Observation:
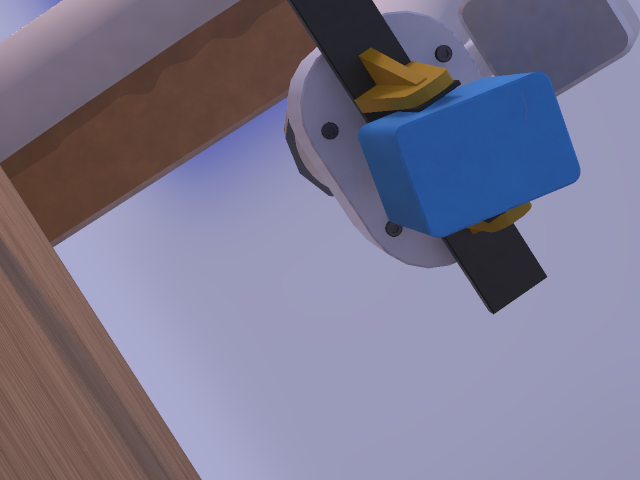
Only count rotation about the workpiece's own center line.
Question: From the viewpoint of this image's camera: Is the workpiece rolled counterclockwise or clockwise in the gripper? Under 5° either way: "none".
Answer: Clockwise
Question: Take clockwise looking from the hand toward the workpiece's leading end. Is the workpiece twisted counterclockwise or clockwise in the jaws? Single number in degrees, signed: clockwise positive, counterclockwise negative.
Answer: -13
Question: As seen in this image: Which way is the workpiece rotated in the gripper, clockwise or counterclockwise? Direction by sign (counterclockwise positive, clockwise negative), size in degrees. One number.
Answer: -13
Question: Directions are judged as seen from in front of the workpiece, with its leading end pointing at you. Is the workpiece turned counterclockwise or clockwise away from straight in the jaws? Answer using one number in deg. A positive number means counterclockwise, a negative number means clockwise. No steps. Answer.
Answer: -13
